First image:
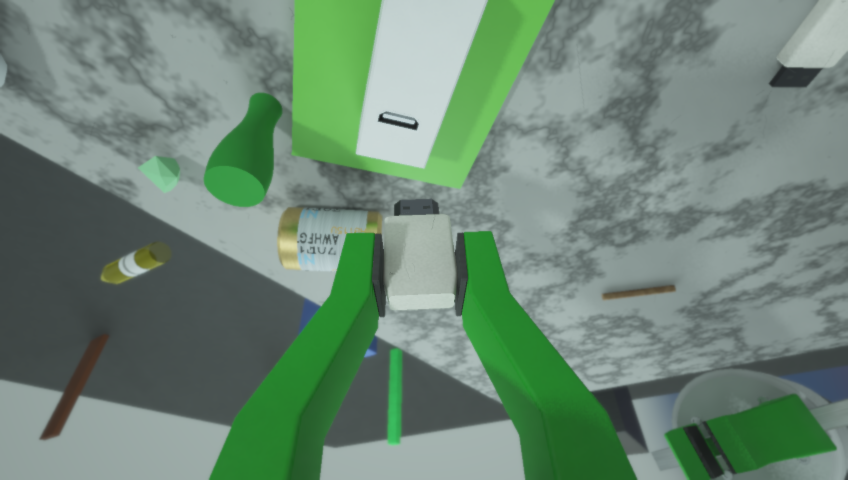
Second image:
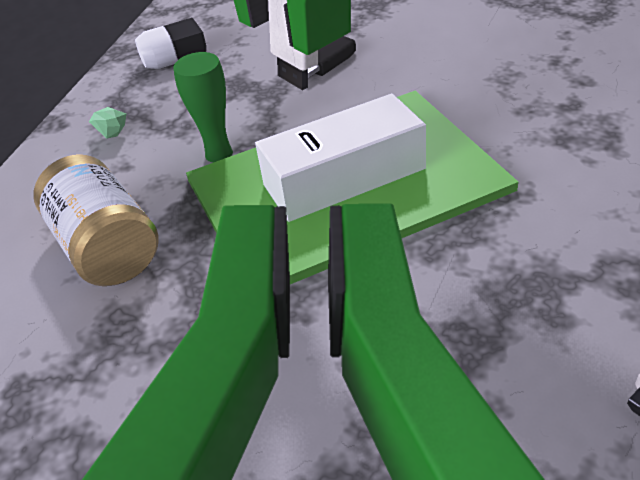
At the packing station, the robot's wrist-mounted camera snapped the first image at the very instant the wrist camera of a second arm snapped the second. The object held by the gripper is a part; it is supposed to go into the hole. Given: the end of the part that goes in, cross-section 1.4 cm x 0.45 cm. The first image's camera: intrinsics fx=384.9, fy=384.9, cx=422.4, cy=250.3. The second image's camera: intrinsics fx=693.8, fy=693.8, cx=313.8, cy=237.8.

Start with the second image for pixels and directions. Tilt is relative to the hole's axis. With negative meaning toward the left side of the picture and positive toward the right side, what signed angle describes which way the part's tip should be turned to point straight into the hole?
+6°
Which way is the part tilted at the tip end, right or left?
Left
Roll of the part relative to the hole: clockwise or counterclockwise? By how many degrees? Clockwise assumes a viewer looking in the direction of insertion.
counterclockwise, 16 degrees
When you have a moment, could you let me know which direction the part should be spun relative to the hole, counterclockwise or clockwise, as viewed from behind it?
Clockwise
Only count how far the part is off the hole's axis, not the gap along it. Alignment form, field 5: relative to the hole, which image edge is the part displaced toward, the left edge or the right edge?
Left edge
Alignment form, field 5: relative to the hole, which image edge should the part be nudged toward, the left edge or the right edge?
Right edge
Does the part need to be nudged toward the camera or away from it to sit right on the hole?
Away from it
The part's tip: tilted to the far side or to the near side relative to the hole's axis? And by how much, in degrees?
near side, 2 degrees
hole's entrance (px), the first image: (399, 120)
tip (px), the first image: (416, 204)
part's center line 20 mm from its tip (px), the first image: (418, 250)
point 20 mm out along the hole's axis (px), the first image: (397, 157)
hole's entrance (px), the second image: (310, 140)
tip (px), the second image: (294, 81)
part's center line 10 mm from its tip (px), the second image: (293, 56)
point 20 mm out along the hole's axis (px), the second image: (304, 98)
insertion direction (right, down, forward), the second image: [0.11, 0.71, 0.69]
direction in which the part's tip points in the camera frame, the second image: [0.00, 0.75, 0.66]
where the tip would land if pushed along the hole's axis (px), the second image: (305, 155)
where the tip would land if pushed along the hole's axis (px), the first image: (415, 137)
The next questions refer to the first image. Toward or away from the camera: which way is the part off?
Away from the camera
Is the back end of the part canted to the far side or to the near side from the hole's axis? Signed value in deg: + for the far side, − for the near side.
-6
